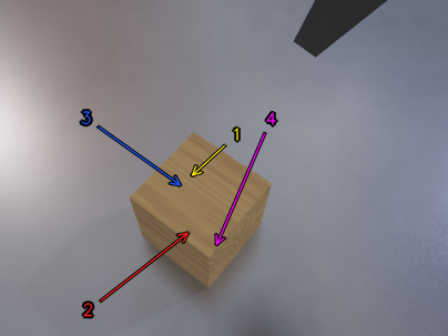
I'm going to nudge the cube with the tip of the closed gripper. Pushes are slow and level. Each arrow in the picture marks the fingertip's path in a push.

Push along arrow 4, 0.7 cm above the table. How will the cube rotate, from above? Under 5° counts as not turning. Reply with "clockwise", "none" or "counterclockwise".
clockwise
